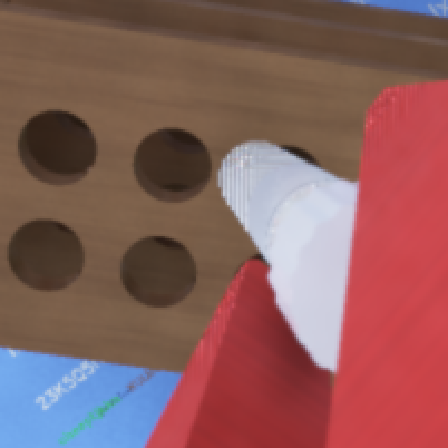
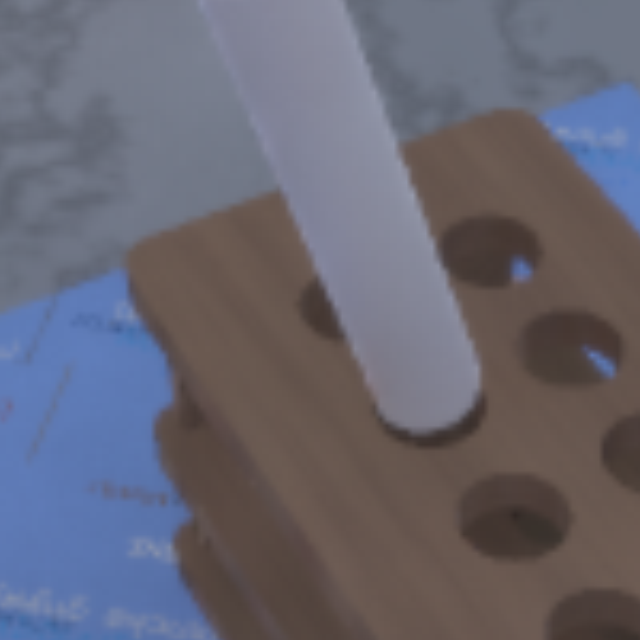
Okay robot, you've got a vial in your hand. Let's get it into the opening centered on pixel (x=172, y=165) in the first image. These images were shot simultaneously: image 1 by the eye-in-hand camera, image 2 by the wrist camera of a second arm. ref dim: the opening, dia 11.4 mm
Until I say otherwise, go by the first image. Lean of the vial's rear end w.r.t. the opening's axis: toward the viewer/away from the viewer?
toward
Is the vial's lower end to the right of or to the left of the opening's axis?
right
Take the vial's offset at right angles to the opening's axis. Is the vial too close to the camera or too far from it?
Too close
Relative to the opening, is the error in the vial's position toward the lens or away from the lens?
Toward the lens
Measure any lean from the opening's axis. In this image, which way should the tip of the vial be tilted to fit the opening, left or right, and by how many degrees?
Right, 4.0 degrees
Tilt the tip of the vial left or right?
Right
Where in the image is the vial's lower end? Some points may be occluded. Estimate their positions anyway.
(256, 178)
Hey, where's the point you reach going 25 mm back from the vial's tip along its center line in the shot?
(273, 193)
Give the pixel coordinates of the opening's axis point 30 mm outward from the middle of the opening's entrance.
(145, 233)
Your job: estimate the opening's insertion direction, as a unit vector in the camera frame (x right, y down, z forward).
[-0.01, -0.29, 0.96]
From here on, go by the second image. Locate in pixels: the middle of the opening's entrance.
(513, 516)
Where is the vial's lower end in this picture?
(431, 393)
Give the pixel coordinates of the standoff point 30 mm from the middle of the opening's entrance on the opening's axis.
(522, 290)
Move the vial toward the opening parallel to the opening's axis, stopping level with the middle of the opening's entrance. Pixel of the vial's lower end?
(432, 441)
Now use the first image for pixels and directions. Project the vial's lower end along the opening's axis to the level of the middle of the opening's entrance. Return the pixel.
(259, 164)
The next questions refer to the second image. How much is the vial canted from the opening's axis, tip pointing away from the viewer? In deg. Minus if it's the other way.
1.8
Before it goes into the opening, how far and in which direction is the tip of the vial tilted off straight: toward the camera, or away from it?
1.8° away from the camera
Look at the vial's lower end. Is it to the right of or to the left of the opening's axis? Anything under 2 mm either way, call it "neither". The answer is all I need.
left
